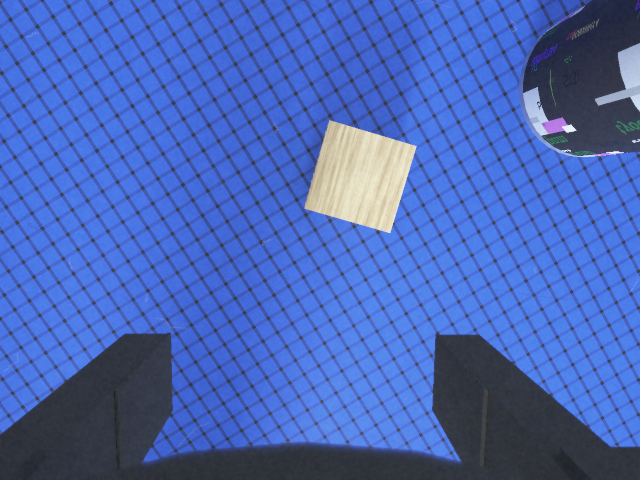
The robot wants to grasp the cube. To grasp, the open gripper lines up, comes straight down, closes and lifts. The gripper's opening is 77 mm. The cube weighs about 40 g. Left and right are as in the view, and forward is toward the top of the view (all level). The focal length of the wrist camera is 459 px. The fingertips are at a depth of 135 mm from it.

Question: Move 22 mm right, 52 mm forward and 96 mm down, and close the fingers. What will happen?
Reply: It's held firmly, and lifts cleanly.

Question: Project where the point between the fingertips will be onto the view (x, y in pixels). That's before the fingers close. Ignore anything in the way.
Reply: (348, 191)

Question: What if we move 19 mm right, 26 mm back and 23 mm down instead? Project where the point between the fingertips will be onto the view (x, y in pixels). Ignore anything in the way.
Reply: (357, 416)

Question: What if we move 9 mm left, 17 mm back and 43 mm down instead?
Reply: (281, 370)

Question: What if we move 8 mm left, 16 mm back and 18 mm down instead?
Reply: (280, 398)

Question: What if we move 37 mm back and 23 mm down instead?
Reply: (304, 445)
